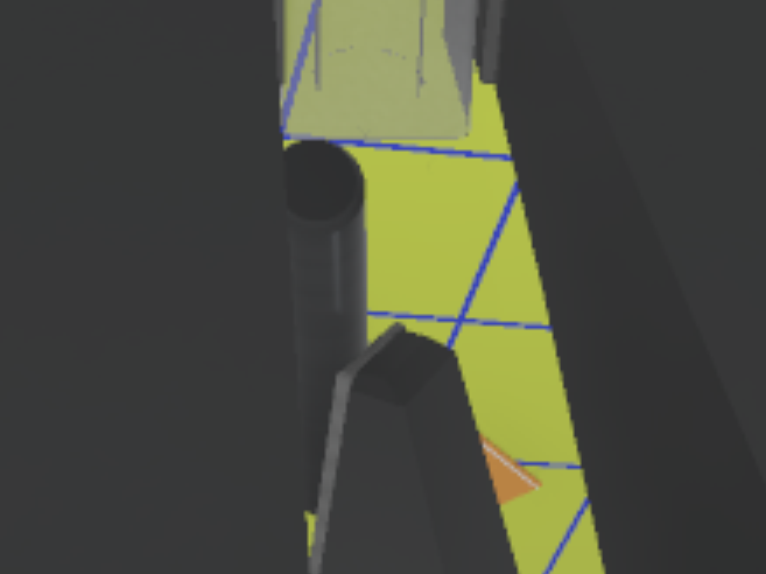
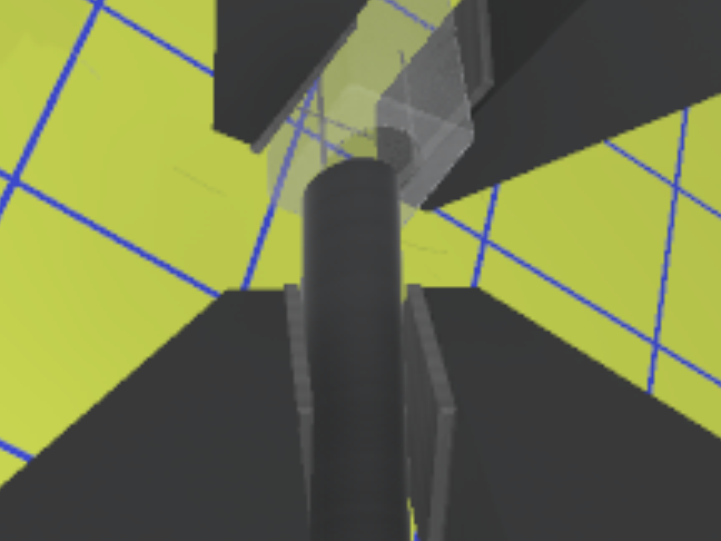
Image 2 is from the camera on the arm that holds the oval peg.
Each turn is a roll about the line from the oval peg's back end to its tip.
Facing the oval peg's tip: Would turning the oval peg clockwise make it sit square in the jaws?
yes
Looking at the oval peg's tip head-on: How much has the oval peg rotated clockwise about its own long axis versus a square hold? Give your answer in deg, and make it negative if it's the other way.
-28
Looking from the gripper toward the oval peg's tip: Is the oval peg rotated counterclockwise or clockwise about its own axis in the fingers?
clockwise
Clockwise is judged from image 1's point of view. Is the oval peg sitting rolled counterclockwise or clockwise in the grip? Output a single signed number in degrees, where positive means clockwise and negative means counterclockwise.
-28
